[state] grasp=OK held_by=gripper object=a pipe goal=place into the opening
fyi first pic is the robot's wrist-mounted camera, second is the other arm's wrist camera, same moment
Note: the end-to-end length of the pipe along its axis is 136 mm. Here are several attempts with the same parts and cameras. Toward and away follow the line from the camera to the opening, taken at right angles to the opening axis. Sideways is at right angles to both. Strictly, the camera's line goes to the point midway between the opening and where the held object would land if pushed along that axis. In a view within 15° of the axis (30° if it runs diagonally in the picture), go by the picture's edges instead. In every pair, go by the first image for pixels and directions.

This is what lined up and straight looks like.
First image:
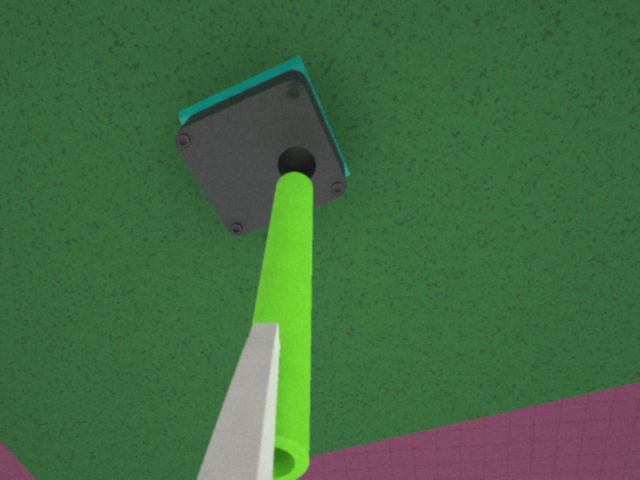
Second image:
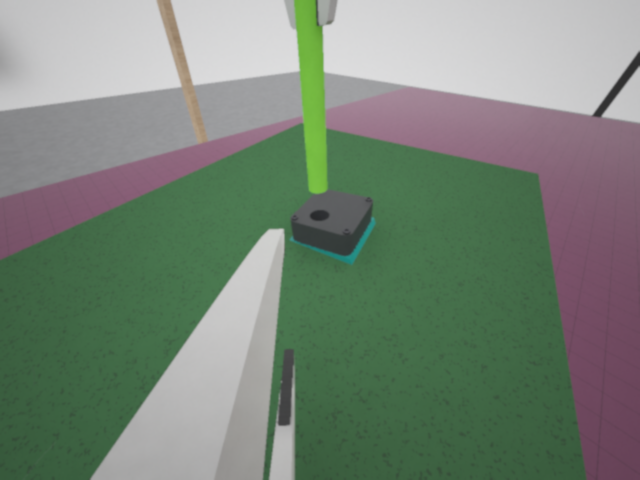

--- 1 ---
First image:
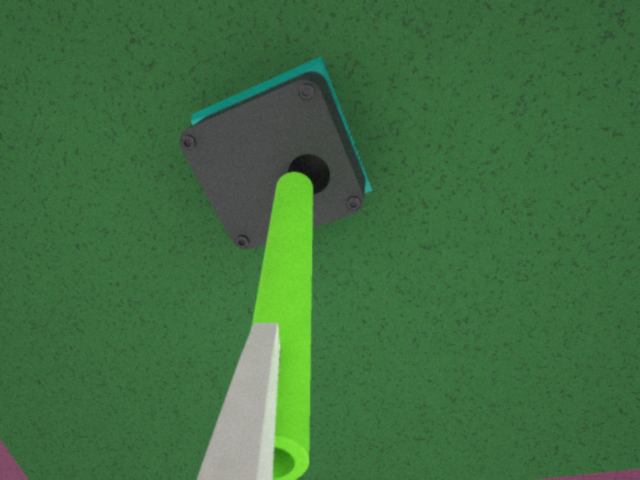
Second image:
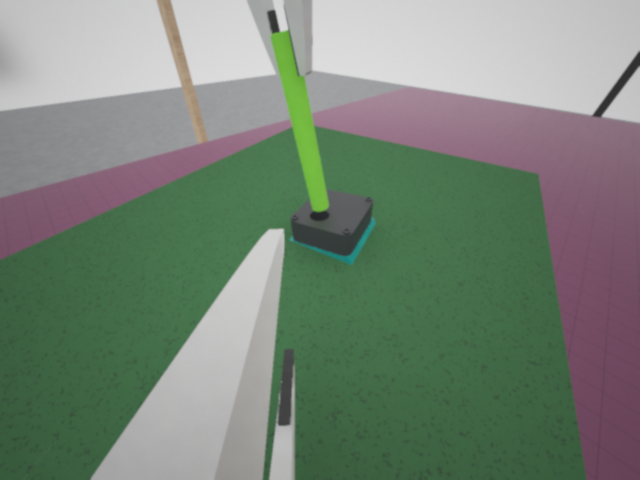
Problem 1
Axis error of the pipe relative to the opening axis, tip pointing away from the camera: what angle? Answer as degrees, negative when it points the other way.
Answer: 0

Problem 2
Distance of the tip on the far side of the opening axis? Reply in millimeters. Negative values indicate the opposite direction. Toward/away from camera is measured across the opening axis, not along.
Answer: +7.3
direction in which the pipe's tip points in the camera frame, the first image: [-0.01, -0.51, 0.86]

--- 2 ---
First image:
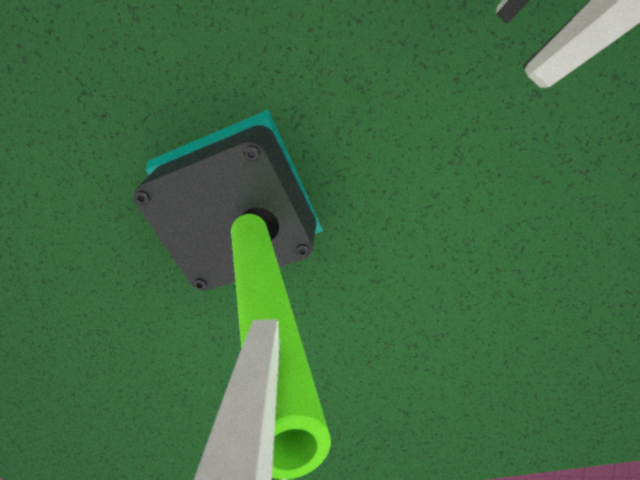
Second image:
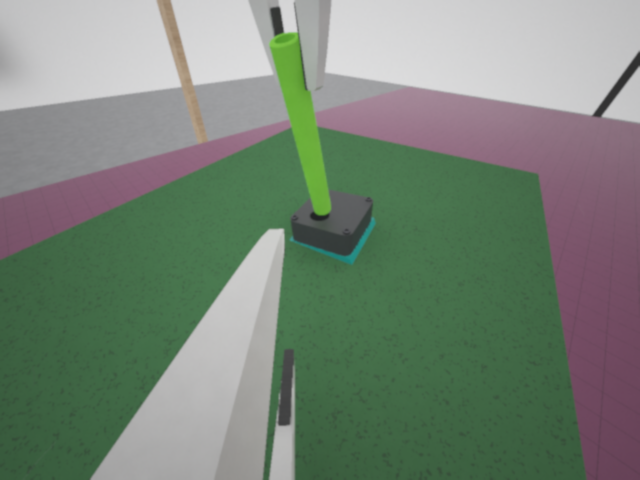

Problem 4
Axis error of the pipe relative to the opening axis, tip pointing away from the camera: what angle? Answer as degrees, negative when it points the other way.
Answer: +16
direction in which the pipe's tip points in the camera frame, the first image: [-0.20, -0.35, 0.91]

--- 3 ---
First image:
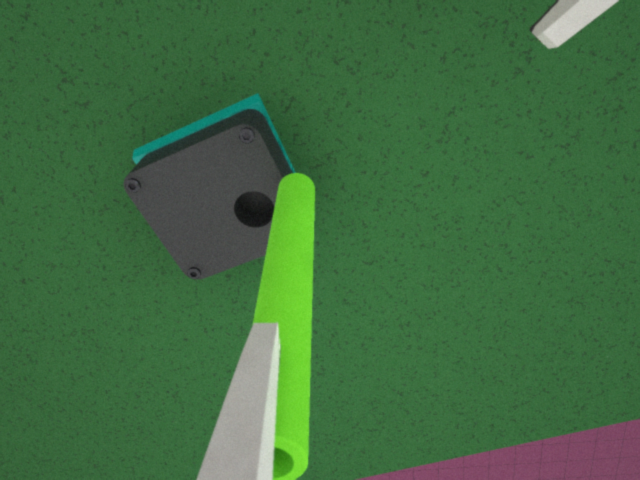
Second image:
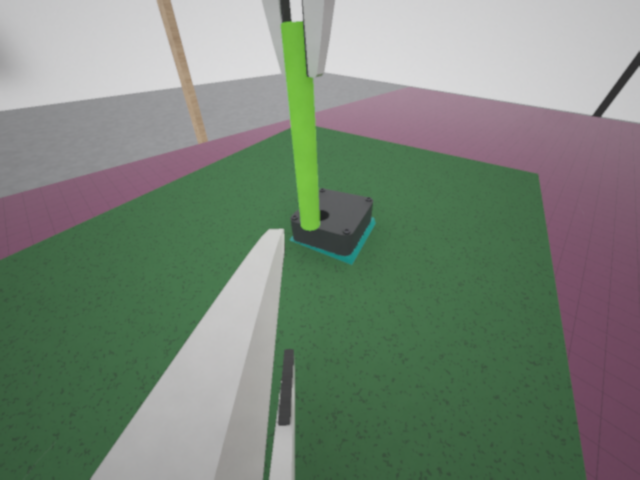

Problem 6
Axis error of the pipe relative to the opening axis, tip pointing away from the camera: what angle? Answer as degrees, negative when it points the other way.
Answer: 0

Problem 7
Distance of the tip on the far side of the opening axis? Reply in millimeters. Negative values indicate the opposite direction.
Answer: -17.2
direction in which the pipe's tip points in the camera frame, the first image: [0.00, -0.51, 0.86]
